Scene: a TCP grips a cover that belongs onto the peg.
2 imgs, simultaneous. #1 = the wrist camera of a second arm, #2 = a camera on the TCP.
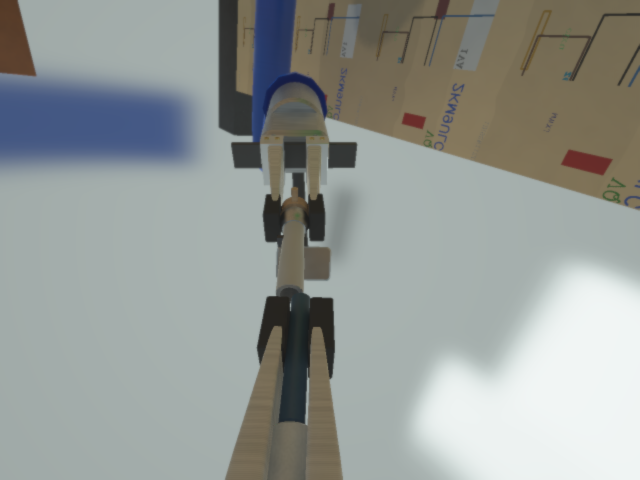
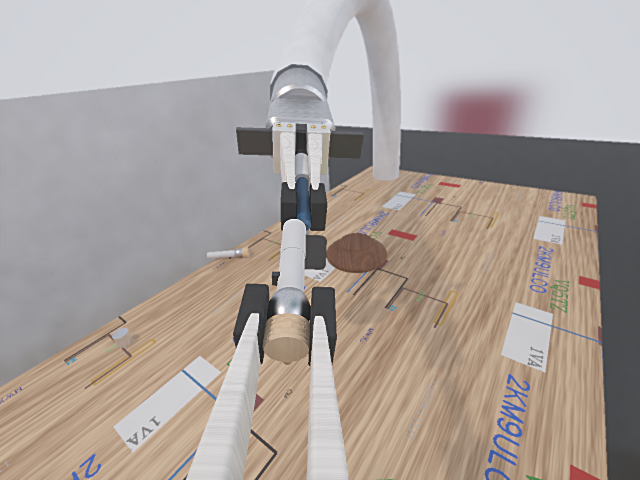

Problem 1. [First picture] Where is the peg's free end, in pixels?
[301, 296]
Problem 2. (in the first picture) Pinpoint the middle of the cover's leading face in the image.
[289, 294]
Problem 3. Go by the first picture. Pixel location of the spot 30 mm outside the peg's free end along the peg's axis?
[304, 251]
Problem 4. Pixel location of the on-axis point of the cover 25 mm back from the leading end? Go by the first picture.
[292, 256]
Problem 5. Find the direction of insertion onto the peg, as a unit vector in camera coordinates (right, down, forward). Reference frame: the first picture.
[-0.01, 0.61, -0.79]
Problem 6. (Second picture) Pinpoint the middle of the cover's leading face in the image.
[294, 227]
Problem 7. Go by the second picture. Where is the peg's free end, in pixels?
[303, 227]
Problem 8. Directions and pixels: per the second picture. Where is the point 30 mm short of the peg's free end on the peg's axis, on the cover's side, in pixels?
[305, 266]
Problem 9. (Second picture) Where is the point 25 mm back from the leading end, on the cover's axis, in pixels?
[292, 259]
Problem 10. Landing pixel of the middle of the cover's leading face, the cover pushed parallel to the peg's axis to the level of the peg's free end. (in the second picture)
[294, 226]
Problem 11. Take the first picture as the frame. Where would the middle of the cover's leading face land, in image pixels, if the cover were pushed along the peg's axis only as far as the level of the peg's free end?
[289, 297]
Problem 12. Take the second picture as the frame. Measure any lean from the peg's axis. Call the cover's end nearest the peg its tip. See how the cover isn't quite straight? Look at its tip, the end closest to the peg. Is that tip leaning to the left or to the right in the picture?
Right
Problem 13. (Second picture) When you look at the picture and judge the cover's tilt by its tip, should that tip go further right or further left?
The tip should go further left.
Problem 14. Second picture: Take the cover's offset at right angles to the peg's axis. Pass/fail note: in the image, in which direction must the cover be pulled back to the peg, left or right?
Right
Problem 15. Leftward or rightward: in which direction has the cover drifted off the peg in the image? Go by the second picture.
Leftward
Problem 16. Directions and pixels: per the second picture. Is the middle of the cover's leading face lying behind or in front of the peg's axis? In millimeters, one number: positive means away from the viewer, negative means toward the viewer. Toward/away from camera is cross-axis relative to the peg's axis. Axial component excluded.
-0.8
